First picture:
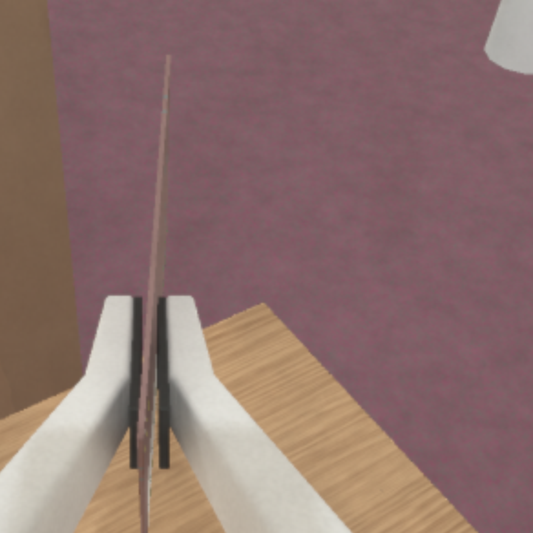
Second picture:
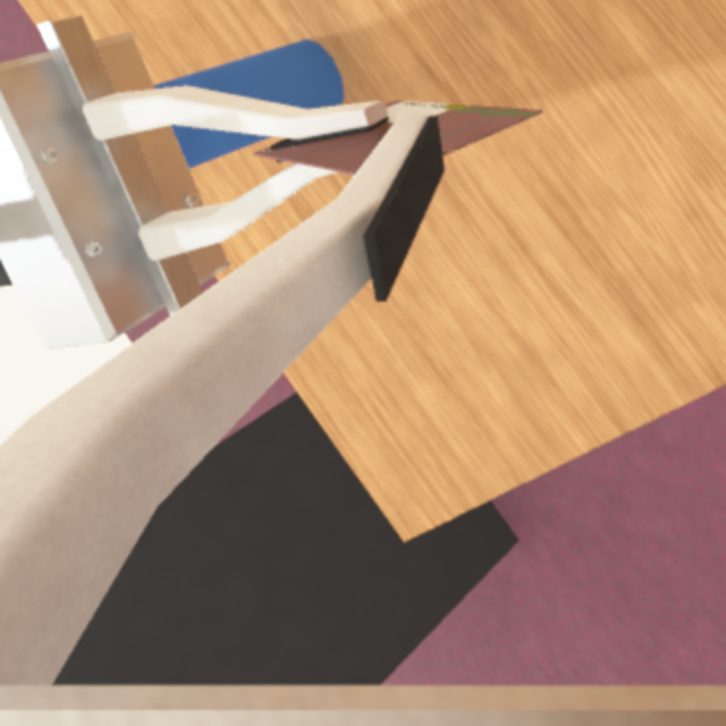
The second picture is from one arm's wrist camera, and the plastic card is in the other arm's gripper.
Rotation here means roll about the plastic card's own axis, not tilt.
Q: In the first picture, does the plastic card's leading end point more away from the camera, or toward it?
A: Away
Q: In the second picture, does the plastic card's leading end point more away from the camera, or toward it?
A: Toward
